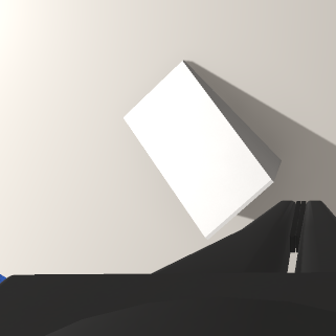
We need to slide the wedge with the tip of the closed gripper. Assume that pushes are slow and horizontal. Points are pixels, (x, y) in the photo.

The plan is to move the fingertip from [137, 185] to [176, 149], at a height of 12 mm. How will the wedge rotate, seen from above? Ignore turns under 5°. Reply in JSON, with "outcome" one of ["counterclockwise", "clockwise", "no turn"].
{"outcome": "clockwise"}
